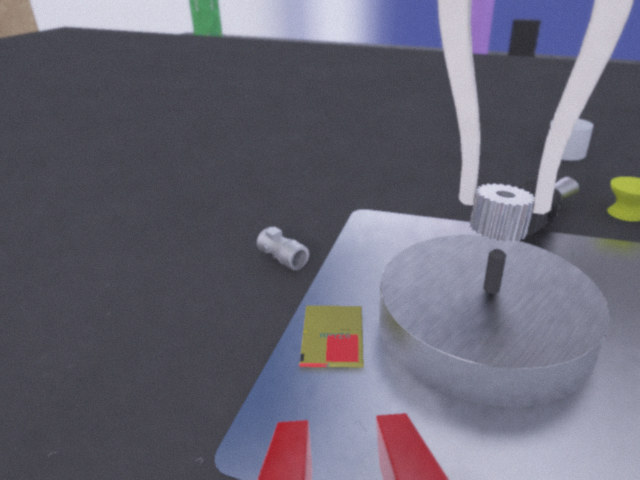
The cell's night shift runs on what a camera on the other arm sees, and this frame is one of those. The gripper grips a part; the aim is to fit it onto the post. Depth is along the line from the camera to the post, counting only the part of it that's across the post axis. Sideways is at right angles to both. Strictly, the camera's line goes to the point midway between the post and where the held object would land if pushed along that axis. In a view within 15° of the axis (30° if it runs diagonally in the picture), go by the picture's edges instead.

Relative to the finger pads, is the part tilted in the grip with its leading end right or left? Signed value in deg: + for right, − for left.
-5

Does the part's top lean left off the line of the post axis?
no

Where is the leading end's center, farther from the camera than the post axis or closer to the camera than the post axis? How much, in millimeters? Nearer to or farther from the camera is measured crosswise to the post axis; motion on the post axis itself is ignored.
farther, 1.0 mm

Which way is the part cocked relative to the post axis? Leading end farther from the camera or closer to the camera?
closer

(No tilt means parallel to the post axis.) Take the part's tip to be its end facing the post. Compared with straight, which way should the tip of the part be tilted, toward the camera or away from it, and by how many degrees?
Away from the camera, 6°
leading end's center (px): [497, 229]
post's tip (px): [498, 251]
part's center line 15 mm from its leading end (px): [505, 197]
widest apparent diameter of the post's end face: 10 px
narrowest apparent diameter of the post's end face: 5 px
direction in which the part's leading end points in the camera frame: [-0.05, 0.89, 0.45]
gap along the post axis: 10.4 mm
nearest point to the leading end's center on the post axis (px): [501, 230]
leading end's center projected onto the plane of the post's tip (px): [493, 249]
